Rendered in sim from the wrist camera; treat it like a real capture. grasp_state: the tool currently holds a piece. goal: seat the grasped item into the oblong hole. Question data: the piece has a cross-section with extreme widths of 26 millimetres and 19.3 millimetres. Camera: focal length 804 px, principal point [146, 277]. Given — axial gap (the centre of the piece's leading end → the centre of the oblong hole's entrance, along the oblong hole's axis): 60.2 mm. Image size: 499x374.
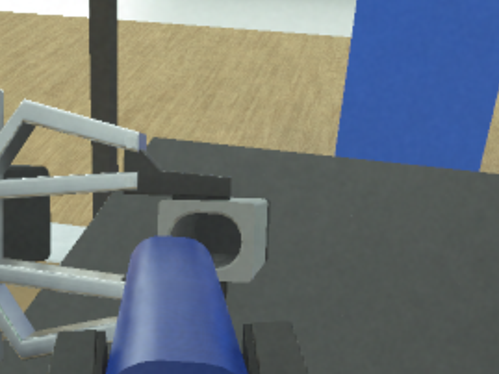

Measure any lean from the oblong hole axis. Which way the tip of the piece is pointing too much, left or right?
It points too much to the left.

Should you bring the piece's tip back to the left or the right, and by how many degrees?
The right, 12°

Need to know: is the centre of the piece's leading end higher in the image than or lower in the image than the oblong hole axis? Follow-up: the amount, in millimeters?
3.6 mm lower

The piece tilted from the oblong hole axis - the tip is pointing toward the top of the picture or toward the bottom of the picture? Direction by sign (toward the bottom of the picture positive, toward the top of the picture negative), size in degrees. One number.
-5

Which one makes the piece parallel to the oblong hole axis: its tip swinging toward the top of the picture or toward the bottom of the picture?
down

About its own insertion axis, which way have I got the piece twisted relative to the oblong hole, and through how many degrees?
Clockwise, through 3 degrees.

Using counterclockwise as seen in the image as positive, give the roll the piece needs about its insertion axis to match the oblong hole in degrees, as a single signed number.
3
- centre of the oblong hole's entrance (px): [205, 241]
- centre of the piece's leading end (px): [171, 267]
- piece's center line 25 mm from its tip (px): [172, 285]
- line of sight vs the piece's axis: 12°
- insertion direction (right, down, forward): [0.22, -0.12, 0.97]
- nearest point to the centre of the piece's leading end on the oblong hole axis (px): [175, 255]
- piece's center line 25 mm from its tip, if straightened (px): [153, 276]
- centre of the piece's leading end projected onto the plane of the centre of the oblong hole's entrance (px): [201, 250]
